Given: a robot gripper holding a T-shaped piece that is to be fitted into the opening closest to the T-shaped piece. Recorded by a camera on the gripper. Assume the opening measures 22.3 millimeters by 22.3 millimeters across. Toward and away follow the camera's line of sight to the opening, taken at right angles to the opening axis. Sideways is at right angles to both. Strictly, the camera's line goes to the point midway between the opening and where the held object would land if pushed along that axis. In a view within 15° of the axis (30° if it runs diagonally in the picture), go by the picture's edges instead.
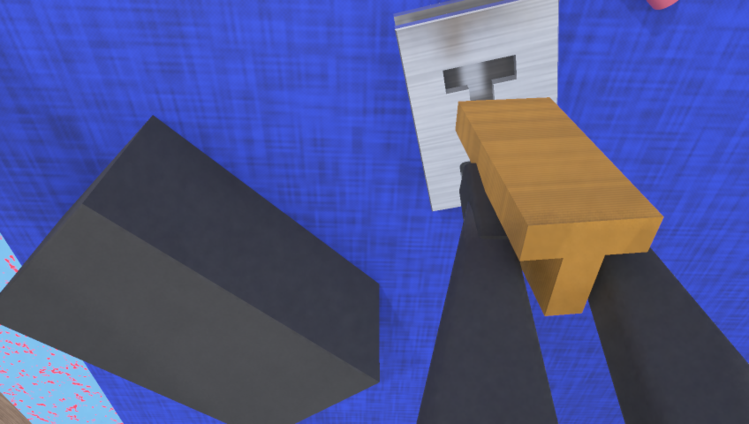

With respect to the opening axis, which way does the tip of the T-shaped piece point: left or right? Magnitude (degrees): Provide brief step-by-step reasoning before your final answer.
Tip at (497, 140)
30 mm back along its center line: (544, 216)
If it were straight, that would be at (528, 221)
The difference has a component of 16.9 px right
At about 5.43 px/mm, that's 16.9 / 5.43 = 3.1 mm
Its tail end leans asin(3.1 / 30) = 6° that way, so its tip points left
Answer: 6 deg left
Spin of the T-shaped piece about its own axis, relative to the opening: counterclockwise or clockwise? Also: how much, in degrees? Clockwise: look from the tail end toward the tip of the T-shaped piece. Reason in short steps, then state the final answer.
Across its tip, its midline runs from (453, 143) to (540, 138)
Matched to the opening, that would run from (453, 151) to (541, 129)
So it's rolled about 13° clockwise
Answer: 13 deg clockwise
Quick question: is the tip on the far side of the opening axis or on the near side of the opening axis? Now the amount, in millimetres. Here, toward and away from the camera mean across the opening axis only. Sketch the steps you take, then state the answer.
Tip at (497, 140), opening at (482, 95)
Gap along the axis ≈ 40.8 mm
Pushed straight in, it lands at (471, 73)
Its miss has a component of 25.0 px to the near side
Scale that way ≈ 2.86 px/mm
Offset = 25.0 / 2.86 = 8.7 mm
Answer: 8.7 mm to the near side
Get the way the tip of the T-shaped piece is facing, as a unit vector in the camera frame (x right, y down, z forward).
[-0.10, -0.60, 0.79]
